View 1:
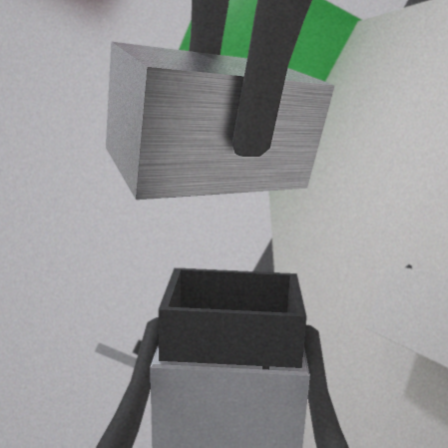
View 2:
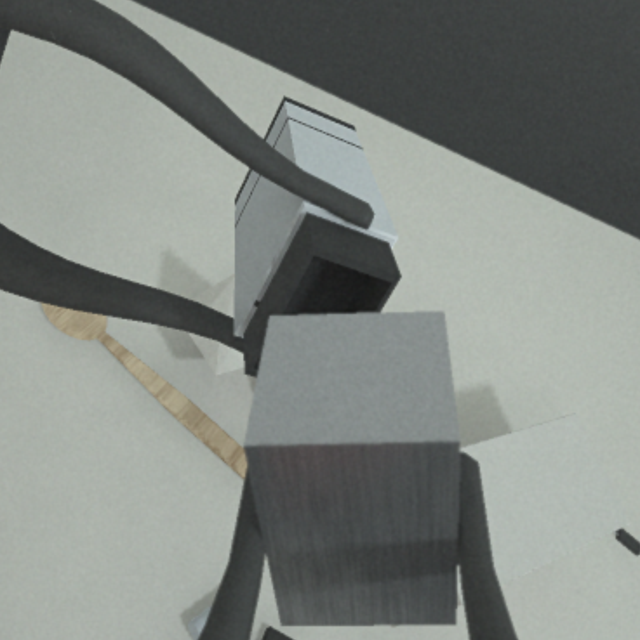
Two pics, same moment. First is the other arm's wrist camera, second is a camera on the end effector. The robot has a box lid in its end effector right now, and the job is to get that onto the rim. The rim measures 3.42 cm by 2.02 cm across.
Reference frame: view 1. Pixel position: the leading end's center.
(206, 168)
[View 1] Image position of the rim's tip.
(234, 289)
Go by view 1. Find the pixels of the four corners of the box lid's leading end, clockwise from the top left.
(105, 148), (251, 148), (307, 188), (135, 200)
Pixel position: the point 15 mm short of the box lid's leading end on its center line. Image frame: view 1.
(216, 106)
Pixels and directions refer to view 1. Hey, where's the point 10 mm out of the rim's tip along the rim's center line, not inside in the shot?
(235, 253)
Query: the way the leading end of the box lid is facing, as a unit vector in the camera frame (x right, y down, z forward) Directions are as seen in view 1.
[-0.18, 0.91, 0.38]
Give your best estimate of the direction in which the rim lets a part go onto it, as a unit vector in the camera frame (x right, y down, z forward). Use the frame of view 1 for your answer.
[-0.04, 0.96, 0.26]
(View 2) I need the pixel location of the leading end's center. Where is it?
(364, 406)
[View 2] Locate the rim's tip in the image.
(321, 326)
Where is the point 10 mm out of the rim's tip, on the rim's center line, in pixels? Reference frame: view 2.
(326, 357)
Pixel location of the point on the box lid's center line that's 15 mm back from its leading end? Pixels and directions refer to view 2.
(362, 484)
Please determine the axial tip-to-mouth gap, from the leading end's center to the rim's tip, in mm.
31
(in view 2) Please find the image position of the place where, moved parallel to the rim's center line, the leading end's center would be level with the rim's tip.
(340, 298)
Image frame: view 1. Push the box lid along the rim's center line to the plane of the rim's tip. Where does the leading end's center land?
(204, 287)
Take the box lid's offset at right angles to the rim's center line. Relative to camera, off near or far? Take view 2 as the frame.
Near
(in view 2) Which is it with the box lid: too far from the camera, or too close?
Too close to the camera, 6 mm.
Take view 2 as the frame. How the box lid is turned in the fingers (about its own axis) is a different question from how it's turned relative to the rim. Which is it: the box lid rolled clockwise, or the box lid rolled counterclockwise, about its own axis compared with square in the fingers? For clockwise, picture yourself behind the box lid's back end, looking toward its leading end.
counterclockwise
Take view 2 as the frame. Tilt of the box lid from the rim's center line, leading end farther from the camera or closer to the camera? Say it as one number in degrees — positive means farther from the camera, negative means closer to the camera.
-3
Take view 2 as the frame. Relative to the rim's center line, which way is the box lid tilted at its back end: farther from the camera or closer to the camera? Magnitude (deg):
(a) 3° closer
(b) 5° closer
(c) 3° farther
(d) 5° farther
c
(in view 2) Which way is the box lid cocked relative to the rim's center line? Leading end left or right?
right
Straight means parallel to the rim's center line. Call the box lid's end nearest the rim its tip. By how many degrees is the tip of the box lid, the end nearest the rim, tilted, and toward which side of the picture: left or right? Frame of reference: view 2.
11° to the right
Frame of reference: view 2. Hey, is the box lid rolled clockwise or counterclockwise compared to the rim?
counterclockwise
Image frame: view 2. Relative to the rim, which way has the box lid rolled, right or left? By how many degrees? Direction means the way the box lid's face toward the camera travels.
31° left
